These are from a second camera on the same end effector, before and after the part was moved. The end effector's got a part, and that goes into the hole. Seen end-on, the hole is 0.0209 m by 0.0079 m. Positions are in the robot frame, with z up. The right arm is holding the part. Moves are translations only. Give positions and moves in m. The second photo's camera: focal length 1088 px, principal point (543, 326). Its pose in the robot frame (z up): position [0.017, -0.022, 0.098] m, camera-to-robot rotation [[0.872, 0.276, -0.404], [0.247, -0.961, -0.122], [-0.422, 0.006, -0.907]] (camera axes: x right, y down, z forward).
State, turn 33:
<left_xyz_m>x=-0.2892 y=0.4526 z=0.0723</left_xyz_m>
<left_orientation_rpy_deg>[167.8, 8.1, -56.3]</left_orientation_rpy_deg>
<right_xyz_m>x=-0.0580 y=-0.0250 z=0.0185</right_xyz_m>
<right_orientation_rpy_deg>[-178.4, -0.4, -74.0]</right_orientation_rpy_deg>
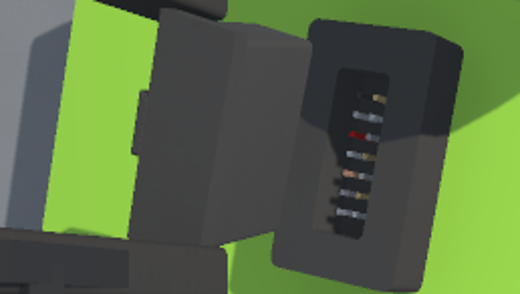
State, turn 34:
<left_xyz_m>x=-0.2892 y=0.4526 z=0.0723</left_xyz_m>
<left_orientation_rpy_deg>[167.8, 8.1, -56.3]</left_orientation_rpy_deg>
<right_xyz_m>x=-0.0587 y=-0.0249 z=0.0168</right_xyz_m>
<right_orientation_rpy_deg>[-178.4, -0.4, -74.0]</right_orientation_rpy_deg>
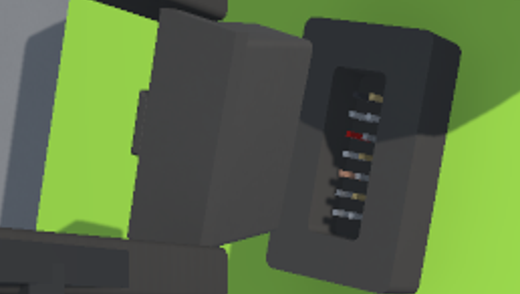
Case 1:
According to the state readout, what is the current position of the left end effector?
x=-0.2892 y=0.4526 z=0.0723
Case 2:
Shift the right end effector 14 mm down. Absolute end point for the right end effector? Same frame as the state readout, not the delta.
x=-0.0587 y=-0.0249 z=0.0028
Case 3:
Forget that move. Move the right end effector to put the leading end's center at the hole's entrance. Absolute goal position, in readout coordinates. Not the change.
x=-0.0636 y=-0.0255 z=-0.0045
